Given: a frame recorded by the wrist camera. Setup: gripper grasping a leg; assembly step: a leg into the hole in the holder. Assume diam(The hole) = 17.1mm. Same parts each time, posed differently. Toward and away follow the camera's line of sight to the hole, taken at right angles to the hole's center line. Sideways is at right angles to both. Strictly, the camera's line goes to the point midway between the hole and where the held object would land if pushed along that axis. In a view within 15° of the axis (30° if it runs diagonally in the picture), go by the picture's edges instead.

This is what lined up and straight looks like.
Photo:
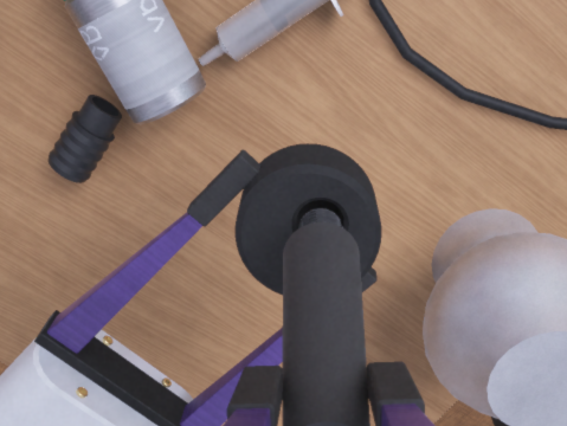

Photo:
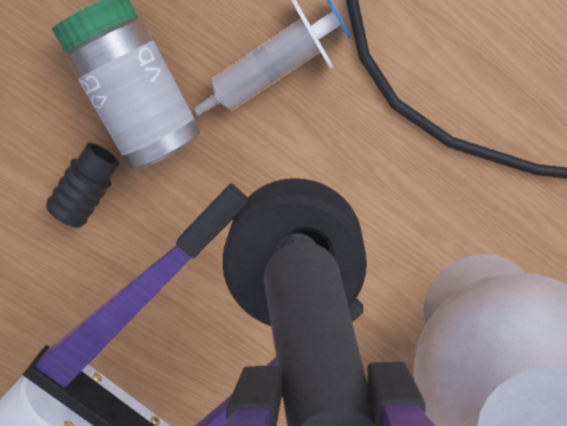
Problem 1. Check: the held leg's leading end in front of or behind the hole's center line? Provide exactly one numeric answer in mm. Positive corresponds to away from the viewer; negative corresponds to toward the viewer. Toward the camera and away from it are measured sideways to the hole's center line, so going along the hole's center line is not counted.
-1.1
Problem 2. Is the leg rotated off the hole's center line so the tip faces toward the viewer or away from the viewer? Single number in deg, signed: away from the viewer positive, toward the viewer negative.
0.5
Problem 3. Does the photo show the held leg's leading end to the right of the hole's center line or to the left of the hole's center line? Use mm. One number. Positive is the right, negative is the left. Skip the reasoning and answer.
-3.2
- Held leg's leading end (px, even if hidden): (297, 253)
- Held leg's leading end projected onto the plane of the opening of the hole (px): (297, 251)
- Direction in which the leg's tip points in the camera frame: [-0.10, -0.44, 0.89]
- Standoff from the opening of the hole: 2.9 mm

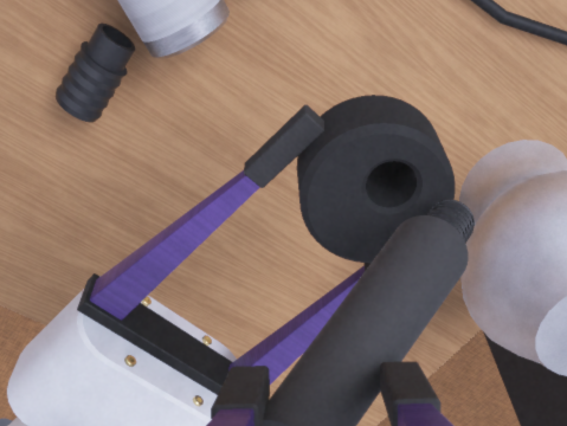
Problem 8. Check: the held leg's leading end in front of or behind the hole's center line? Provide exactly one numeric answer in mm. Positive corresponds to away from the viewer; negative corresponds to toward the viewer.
15.7
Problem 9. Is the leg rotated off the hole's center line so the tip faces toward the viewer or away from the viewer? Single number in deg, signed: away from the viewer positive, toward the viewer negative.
15.1
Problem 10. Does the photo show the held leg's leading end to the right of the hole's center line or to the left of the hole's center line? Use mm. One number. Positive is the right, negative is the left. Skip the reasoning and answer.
14.8
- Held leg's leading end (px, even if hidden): (452, 220)
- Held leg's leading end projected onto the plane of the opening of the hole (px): (447, 209)
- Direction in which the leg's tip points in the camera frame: [0.44, -0.54, 0.72]
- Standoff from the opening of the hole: 7.5 mm

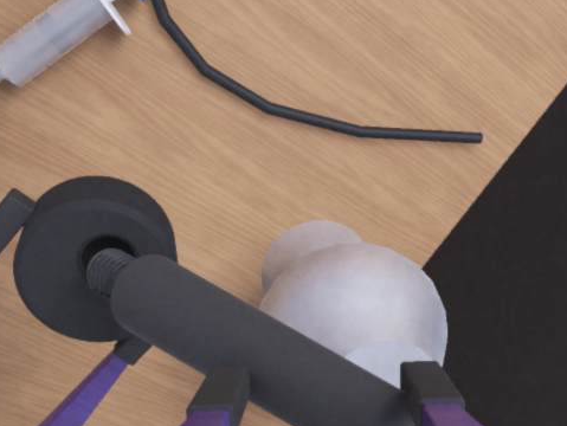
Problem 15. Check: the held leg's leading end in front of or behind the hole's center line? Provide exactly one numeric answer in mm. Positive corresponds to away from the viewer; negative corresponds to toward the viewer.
-0.5
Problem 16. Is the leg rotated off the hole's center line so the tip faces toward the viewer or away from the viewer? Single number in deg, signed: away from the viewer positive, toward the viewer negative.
8.8
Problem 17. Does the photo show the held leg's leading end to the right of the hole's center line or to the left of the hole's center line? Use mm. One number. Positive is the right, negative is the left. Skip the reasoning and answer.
-0.1
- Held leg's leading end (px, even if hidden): (107, 271)
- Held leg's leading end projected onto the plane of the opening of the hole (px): (108, 260)
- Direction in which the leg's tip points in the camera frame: [-0.70, -0.35, 0.62]
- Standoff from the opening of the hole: 7.8 mm

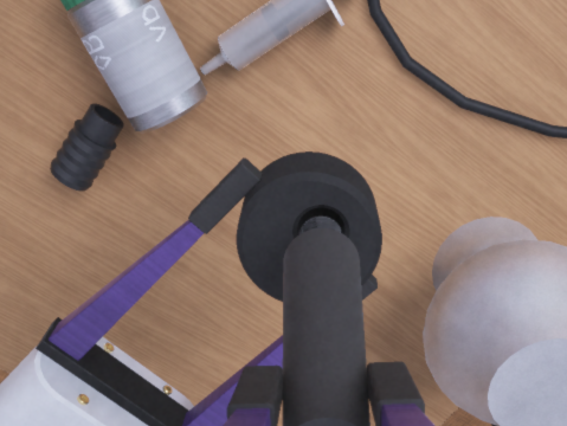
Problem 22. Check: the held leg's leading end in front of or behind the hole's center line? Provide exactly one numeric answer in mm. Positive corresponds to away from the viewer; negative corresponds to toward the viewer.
0.2
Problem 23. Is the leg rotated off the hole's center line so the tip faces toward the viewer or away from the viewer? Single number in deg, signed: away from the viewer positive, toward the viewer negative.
1.1
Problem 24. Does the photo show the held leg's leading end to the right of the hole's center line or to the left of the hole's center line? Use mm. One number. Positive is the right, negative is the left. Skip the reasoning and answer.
-0.2
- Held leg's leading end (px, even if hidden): (320, 236)
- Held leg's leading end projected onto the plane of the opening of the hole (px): (320, 232)
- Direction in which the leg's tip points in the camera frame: [-0.01, -0.50, 0.87]
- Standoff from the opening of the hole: 3.3 mm

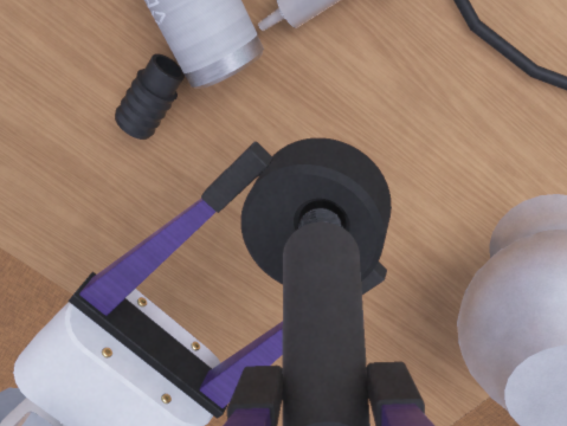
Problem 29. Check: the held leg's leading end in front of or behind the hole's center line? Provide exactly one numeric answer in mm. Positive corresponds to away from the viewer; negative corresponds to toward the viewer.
-0.1
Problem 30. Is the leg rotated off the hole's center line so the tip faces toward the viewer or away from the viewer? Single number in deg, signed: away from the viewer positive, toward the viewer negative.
9.3
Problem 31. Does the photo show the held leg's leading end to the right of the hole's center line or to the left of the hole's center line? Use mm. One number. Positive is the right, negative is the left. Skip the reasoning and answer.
0.1
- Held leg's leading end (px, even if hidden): (320, 228)
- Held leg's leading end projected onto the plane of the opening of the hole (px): (322, 224)
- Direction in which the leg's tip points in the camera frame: [-0.02, -0.53, 0.85]
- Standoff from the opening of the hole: 3.1 mm

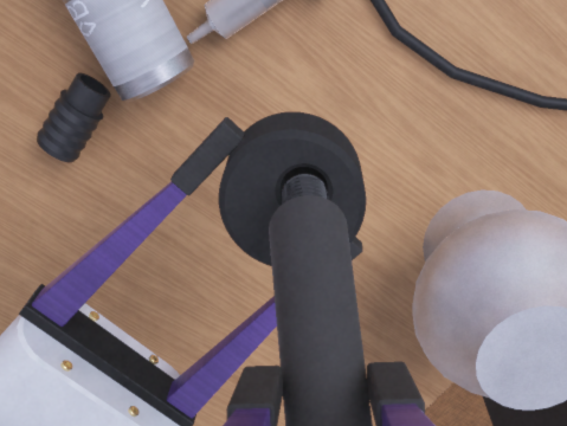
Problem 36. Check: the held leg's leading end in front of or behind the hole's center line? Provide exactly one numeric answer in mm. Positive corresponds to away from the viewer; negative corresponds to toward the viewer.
-2.5
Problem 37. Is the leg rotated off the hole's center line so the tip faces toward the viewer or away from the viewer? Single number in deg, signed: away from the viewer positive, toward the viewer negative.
-8.1
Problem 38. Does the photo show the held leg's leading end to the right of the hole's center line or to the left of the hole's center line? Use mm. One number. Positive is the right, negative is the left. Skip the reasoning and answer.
0.1
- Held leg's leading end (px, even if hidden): (304, 194)
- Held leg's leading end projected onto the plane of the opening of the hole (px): (304, 184)
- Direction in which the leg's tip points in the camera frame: [-0.07, -0.64, 0.77]
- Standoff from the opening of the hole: 9.0 mm
